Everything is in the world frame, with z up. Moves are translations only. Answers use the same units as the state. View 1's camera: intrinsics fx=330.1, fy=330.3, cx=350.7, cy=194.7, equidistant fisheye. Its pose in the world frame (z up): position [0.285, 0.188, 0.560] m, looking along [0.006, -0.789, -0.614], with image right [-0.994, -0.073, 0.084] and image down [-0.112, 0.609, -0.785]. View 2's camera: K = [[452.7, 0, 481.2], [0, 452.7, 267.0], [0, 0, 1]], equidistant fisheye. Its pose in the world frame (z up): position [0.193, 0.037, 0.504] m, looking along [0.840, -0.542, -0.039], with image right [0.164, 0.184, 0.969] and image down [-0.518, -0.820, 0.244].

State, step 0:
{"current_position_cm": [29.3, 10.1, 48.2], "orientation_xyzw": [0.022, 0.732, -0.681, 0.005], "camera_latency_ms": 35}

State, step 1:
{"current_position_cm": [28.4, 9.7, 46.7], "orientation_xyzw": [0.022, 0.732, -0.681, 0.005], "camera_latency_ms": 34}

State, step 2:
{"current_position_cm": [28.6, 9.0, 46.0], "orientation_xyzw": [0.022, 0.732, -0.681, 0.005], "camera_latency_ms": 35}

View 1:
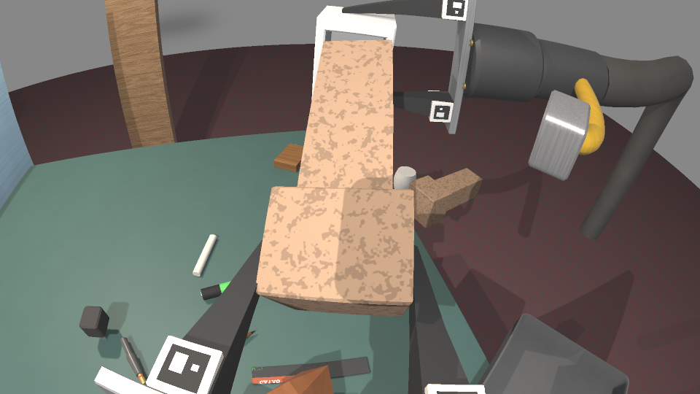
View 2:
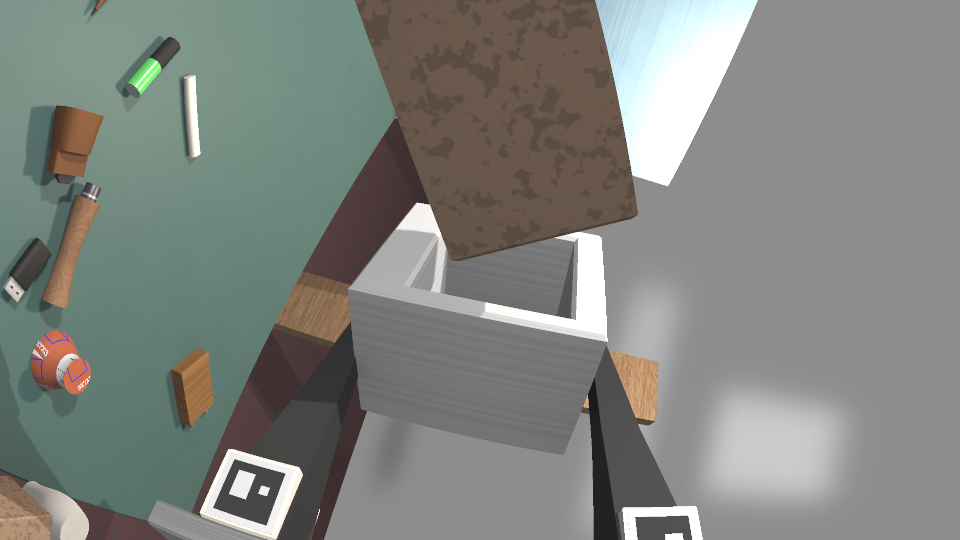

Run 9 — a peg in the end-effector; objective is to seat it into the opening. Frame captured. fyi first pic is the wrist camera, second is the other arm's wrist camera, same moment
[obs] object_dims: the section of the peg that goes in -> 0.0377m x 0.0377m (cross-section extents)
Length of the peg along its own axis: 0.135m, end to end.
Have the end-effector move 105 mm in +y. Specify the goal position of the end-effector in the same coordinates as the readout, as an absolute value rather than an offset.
[28.6, 19.5, 46.0]

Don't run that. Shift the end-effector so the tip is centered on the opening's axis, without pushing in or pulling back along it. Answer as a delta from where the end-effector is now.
[0.6, -0.1, -0.7]
